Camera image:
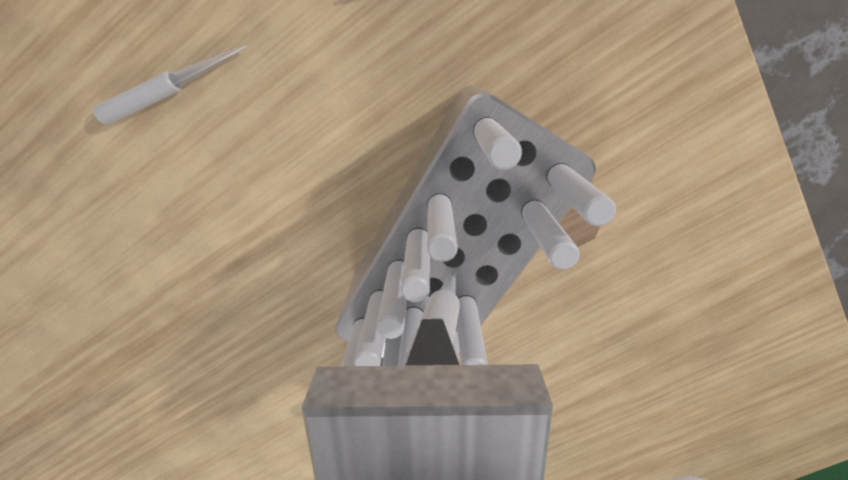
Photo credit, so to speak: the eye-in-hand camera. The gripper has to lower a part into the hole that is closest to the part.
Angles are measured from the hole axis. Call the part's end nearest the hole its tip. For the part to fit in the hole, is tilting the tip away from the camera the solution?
No
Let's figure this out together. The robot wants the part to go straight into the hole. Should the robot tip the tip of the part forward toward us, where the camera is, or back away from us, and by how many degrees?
Forward toward us, 15 degrees.
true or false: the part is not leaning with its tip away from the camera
false
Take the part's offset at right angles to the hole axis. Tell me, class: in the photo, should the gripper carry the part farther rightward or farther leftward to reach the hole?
It should carry it farther rightward.
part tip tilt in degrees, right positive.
5
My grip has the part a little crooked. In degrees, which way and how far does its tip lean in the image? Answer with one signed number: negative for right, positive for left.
-5°
